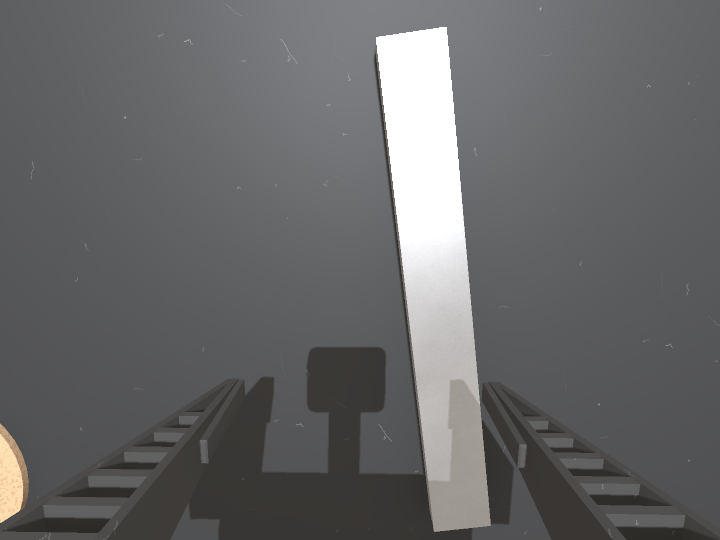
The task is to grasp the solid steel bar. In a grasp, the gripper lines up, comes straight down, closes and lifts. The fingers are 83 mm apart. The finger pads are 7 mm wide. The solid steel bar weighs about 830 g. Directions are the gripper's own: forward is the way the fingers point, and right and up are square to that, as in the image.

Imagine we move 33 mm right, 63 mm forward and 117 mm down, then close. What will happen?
The fingers miss it, and close on air.

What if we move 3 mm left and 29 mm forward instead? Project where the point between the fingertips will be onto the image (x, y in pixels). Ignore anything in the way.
[355, 357]

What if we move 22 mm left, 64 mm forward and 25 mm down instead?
[319, 376]

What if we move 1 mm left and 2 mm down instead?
[361, 395]

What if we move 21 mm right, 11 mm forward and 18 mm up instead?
[422, 331]

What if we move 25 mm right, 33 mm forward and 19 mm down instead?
[419, 396]

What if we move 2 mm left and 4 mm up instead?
[356, 377]

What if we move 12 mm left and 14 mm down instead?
[329, 425]
